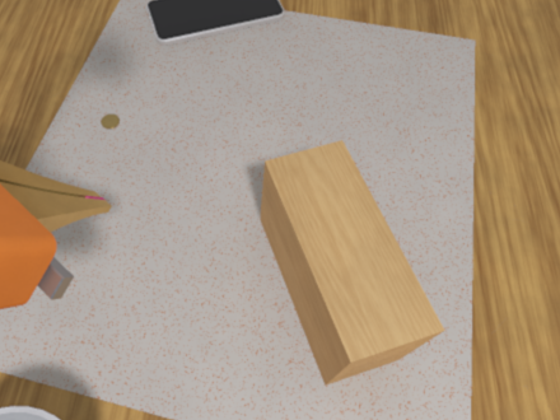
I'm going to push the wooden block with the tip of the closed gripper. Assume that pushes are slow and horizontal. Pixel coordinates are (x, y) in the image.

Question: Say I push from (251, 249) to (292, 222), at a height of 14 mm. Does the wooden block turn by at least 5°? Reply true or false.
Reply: true
